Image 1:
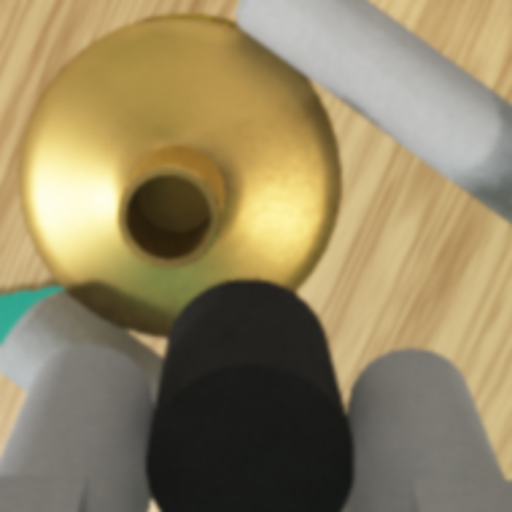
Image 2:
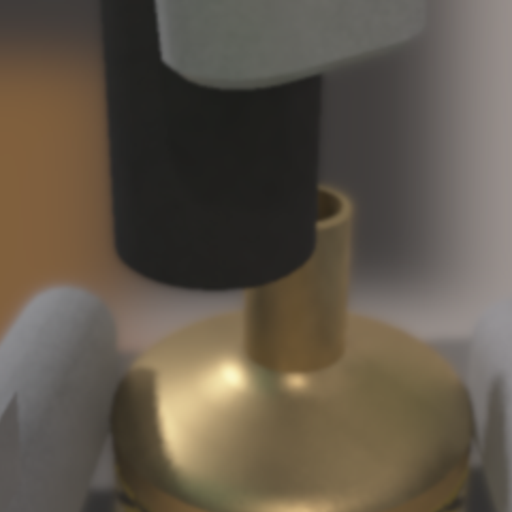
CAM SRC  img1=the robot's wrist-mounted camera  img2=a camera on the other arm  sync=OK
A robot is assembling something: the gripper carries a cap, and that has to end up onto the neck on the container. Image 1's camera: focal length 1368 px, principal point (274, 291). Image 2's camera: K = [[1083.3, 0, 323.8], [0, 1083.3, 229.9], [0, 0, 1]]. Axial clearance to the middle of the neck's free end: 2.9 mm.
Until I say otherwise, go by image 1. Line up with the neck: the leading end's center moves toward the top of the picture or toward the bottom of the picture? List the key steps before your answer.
Leading end at (247, 357), neck at (168, 217)
Gap along the axis ≈ 2.9 mm
Pushed straight on, it lands at (247, 349)
Its miss has a component of 132.4 px toward the bottom of the picture
Scale that way ≈ 10.11 px/mm
Offset = 132.4 / 10.11 = 13.1 mm
Answer: up

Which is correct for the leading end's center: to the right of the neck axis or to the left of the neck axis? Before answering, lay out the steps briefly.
Leading end at (247, 357), neck at (168, 217)
Gap along the axis ≈ 2.9 mm
Pushed straight on, it lands at (247, 349)
Its miss has a component of 77.7 px right
Scale that way ≈ 10.37 px/mm
Offset = 77.7 / 10.37 = 7.5 mm
Answer: right
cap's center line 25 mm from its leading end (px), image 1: (250, 446)
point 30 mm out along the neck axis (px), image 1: (143, 288)
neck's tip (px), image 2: (297, 204)
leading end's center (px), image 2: (215, 243)
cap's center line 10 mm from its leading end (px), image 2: (214, 123)
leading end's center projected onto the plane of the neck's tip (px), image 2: (216, 275)
